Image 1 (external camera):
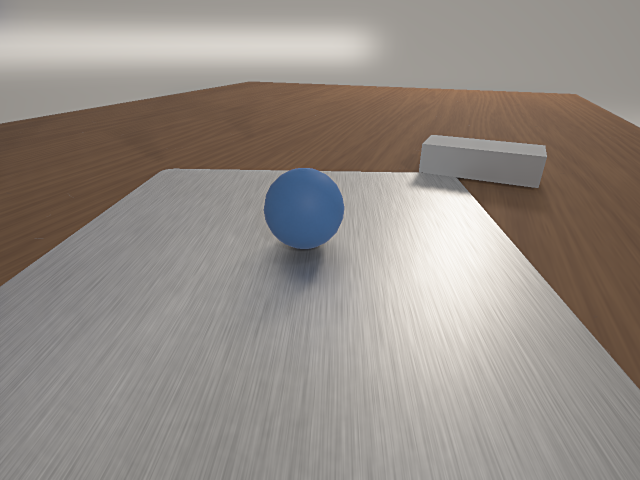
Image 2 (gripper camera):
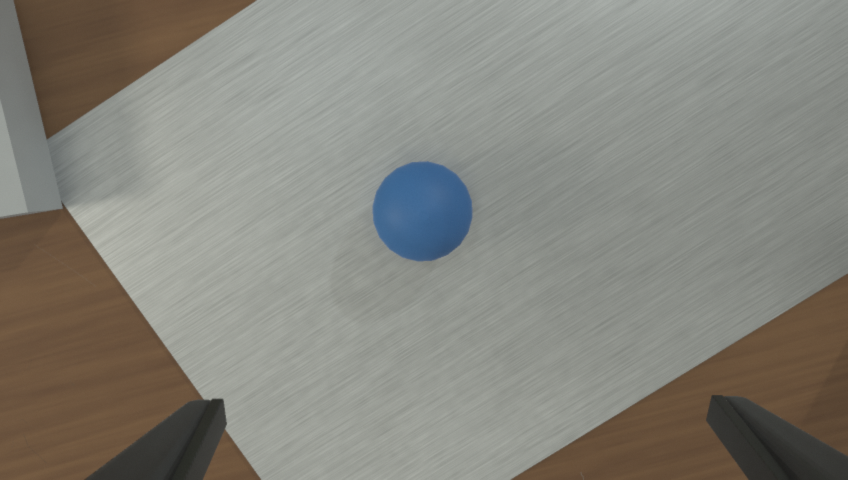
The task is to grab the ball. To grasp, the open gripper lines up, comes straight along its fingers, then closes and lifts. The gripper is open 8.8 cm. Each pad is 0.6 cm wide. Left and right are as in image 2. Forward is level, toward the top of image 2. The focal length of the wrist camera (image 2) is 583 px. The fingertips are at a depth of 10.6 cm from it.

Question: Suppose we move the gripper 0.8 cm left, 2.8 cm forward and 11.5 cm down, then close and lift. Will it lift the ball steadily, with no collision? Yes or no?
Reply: Yes
